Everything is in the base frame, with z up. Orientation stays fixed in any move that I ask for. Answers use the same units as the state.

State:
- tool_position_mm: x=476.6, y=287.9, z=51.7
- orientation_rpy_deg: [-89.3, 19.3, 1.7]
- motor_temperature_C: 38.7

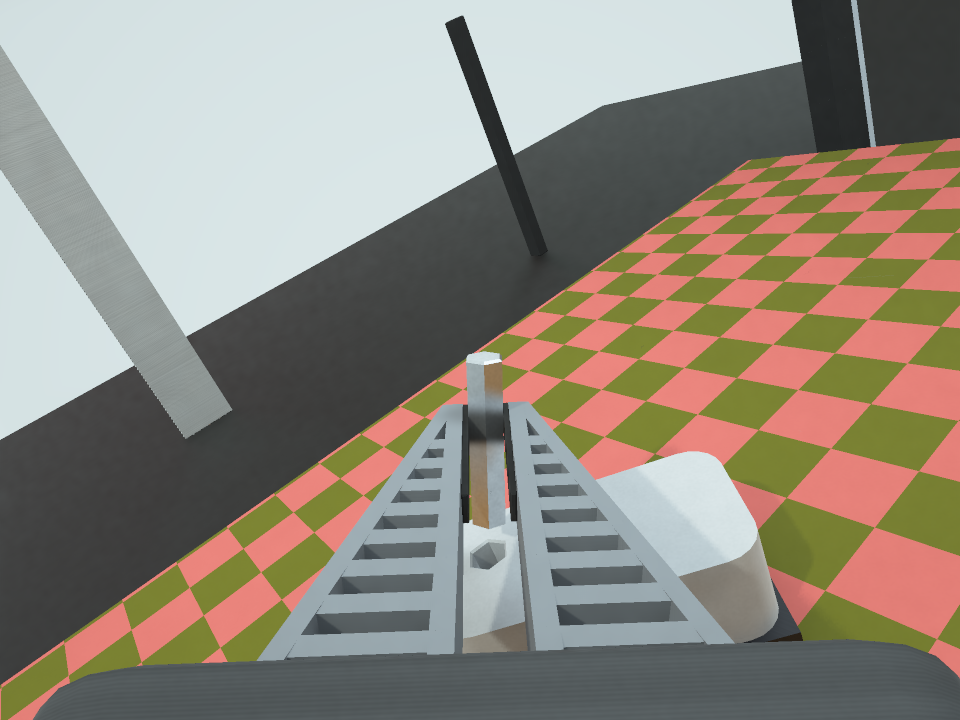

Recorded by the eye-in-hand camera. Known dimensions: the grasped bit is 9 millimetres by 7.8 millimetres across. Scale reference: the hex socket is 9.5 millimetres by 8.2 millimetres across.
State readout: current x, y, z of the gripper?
x=476.6, y=287.9, z=51.7
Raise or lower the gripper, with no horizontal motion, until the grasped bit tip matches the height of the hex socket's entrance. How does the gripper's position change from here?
x=0.0, y=0.0, z=-7.2
